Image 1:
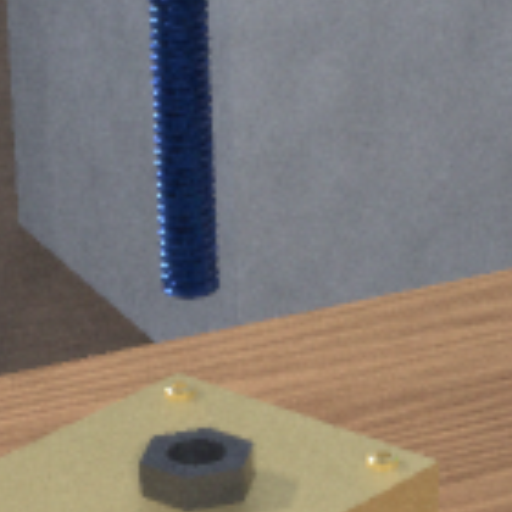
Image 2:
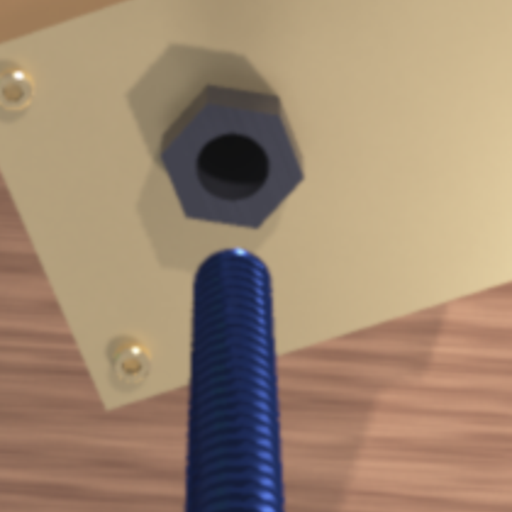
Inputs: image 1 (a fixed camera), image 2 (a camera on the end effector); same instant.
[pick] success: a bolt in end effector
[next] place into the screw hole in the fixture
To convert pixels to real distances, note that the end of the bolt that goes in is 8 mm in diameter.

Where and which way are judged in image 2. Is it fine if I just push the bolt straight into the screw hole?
Yes. It's lined up and straight, so slide it straight in.
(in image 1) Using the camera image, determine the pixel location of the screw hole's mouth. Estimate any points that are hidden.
(196, 452)
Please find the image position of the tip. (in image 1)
(190, 288)
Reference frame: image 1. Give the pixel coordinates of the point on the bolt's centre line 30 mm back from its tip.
(181, 77)
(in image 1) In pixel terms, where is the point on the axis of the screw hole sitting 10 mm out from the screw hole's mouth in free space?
(194, 385)
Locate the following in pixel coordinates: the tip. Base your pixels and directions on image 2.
(232, 281)
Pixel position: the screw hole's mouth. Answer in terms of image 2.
(232, 167)
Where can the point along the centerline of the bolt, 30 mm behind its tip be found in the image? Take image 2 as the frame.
(234, 482)
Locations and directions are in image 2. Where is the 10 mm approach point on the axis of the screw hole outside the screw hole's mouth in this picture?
(232, 210)
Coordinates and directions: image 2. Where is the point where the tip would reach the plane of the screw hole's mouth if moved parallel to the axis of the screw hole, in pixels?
(232, 167)
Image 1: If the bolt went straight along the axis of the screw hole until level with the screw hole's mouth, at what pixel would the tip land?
(196, 452)
